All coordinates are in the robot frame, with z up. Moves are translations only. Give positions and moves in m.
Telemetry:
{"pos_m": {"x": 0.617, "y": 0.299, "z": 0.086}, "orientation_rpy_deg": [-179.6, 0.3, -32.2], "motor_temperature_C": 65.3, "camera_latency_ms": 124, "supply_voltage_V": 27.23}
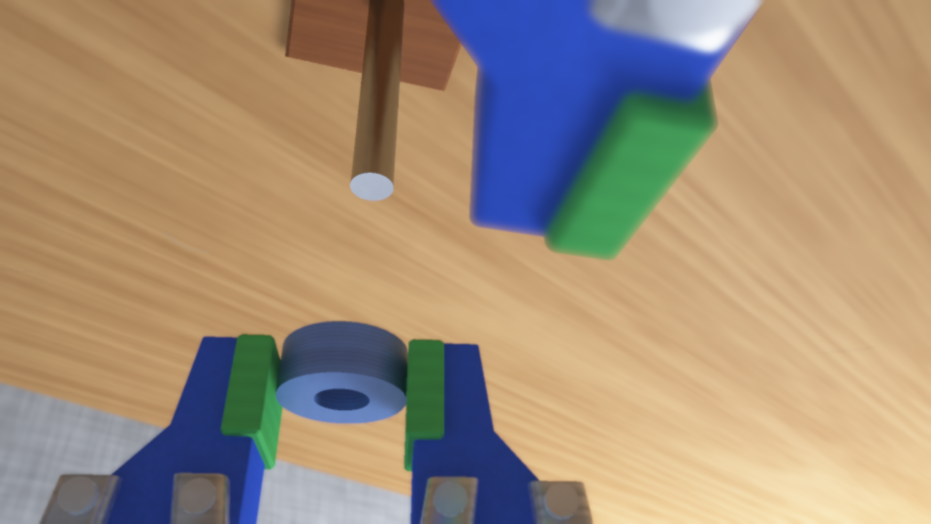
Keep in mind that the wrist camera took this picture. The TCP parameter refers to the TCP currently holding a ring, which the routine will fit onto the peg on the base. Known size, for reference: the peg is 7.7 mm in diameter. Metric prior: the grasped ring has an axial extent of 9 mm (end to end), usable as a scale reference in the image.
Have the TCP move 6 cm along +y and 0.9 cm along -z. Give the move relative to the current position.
{"x": 0.000, "y": 0.060, "z": -0.009}

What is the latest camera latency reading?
124 ms

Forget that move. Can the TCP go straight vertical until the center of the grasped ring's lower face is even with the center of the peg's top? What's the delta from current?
{"x": 0.000, "y": 0.000, "z": -0.029}
